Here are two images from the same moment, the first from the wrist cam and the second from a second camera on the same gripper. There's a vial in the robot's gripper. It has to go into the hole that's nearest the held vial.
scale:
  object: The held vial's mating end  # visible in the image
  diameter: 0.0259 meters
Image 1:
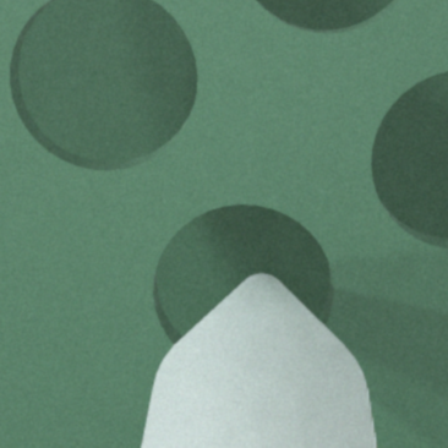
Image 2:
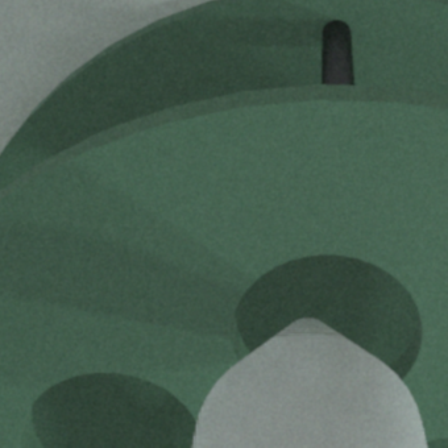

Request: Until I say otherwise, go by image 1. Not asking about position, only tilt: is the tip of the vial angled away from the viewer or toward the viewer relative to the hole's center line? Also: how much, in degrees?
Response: 10° toward
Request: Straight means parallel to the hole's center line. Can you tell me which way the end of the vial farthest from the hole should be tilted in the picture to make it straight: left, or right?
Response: Right
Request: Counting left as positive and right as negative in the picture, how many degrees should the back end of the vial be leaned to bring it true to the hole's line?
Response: -2°
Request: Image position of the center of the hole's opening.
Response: (243, 291)
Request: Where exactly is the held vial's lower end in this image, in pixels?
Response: (261, 292)
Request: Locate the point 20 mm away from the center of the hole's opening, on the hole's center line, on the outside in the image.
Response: (243, 356)
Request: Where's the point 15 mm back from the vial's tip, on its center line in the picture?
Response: (260, 359)
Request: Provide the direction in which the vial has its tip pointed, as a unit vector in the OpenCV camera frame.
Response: [0.03, -0.33, 0.94]
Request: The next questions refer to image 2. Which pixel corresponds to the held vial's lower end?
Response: (307, 339)
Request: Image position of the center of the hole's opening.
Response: (326, 335)
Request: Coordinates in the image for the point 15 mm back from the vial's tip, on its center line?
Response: (308, 402)
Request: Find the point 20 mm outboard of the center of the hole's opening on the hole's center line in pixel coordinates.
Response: (326, 447)
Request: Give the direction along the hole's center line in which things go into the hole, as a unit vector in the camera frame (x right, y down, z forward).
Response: [0.00, -0.37, 0.93]
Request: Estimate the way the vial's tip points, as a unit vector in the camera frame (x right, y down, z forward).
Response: [-0.03, -0.20, 0.98]
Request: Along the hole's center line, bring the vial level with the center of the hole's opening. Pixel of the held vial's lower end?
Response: (307, 335)
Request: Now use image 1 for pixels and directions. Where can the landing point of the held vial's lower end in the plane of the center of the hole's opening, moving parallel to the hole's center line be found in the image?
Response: (261, 290)
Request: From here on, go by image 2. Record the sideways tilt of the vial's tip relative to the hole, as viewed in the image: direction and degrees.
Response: Left, 2°
